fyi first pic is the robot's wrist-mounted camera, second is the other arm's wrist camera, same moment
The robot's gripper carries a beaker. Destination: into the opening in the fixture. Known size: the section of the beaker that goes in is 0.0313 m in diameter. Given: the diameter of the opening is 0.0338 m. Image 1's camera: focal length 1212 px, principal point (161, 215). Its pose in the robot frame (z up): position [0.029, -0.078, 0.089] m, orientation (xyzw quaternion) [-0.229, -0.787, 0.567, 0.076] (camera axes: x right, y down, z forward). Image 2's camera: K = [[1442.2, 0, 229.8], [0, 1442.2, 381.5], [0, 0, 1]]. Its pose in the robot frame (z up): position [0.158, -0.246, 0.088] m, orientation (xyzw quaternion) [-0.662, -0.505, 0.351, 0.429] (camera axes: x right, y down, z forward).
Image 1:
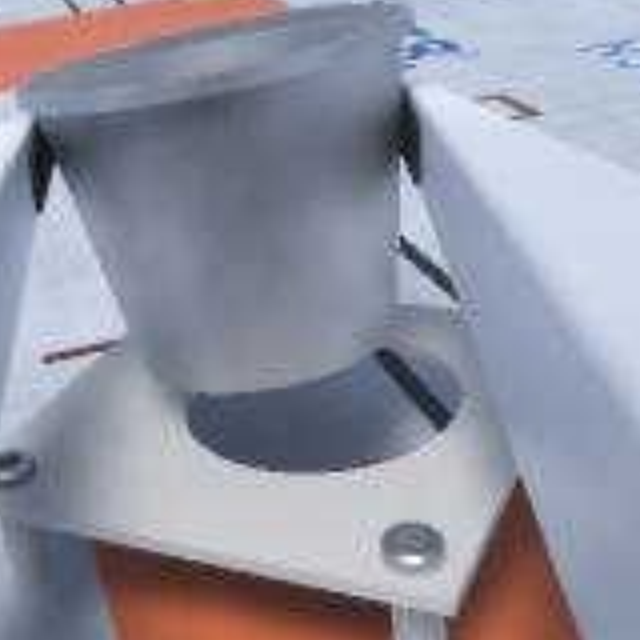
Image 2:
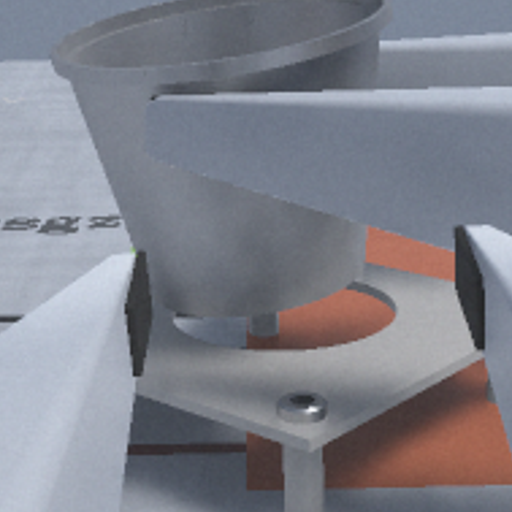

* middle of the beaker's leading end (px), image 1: (269, 337)
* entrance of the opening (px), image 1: (320, 396)
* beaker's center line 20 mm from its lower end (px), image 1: (237, 181)
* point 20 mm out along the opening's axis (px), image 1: (303, 245)
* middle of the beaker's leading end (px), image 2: (257, 273)
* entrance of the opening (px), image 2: (283, 309)
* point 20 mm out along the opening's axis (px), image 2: (281, 179)
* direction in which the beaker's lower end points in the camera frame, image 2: [0.15, 0.89, 0.42]
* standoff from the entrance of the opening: 7.3 mm
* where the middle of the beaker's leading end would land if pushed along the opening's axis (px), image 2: (258, 320)
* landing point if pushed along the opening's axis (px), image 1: (275, 390)
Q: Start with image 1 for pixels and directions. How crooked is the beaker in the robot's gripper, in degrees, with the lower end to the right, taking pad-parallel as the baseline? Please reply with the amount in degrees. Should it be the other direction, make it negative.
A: 7
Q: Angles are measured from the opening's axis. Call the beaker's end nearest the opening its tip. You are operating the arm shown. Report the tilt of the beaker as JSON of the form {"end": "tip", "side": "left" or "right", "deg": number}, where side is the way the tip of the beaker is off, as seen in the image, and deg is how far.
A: {"end": "tip", "side": "right", "deg": 4}
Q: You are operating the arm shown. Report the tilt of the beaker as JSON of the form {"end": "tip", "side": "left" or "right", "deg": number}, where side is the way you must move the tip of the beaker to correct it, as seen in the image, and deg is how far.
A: {"end": "tip", "side": "left", "deg": 4}
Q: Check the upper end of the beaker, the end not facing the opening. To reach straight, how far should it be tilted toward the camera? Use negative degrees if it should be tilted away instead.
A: 6°
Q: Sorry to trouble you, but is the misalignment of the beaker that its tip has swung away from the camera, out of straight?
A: No
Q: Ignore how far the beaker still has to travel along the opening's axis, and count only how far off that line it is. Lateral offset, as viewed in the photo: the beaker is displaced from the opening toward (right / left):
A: Left
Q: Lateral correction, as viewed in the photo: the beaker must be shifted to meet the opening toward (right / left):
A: Right
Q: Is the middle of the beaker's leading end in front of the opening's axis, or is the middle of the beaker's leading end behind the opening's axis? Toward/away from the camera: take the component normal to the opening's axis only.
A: behind
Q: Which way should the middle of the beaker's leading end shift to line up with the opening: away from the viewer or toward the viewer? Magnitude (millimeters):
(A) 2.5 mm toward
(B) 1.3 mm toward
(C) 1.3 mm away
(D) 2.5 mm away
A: A
